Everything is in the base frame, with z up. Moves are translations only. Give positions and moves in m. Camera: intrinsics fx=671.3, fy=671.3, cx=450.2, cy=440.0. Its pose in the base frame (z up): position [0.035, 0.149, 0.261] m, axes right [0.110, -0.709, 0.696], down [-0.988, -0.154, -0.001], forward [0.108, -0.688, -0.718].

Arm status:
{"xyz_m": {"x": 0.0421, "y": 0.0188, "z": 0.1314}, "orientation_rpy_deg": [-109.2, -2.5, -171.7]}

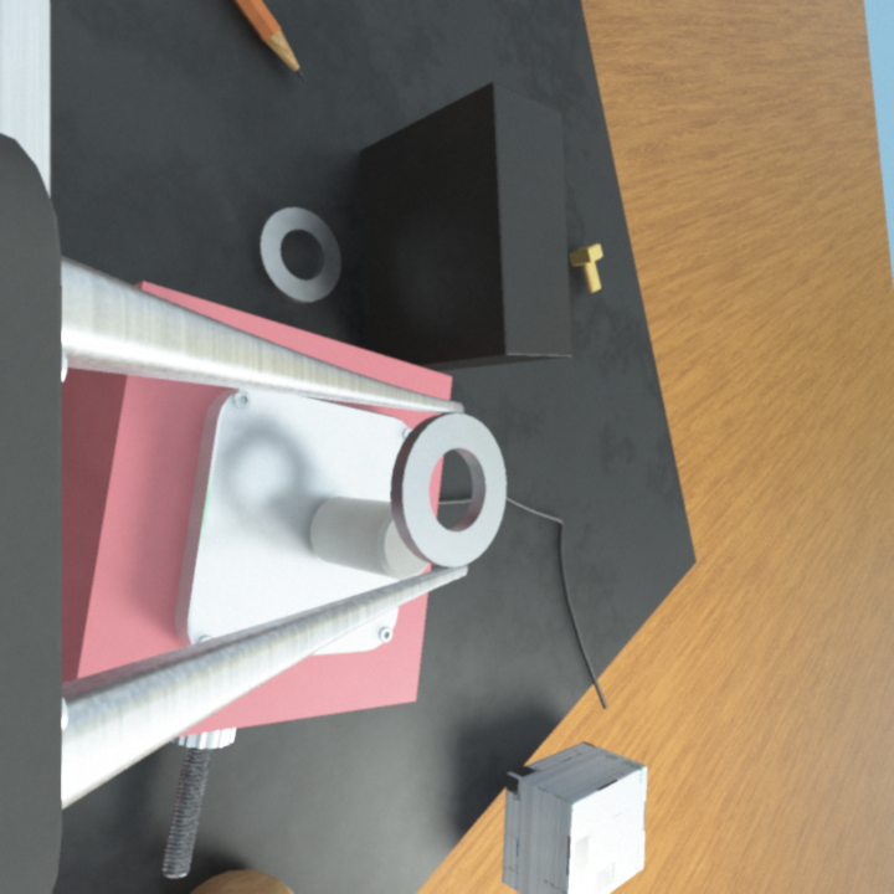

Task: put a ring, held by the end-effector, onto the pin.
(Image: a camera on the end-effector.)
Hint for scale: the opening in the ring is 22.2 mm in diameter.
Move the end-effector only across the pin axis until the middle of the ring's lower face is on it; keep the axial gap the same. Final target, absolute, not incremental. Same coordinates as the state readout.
{"x": 0.0266, "y": 0.0181, "z": 0.1314}
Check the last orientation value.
[-109.2, -2.5, -171.7]
